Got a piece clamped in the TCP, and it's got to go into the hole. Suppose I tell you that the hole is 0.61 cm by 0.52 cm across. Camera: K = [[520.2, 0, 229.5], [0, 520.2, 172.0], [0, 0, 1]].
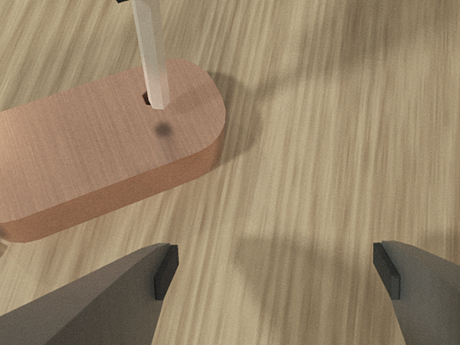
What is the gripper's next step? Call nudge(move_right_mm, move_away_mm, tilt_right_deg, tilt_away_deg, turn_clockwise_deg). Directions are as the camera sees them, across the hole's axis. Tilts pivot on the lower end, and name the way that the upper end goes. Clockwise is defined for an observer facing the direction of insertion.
nudge(-1.4, 6.3, 0, 0, 2)

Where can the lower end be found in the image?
[159, 101]

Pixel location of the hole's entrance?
[153, 96]

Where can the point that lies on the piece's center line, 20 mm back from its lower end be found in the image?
[152, 53]

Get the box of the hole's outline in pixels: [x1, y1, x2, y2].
[142, 87, 164, 105]

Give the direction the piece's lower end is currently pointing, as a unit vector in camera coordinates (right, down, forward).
[-0.05, 0.40, 0.92]

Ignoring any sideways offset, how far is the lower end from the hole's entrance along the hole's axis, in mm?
7.2 mm

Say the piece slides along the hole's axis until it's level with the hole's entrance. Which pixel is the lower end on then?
[161, 116]

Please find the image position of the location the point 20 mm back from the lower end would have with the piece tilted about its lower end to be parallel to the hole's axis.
[152, 53]
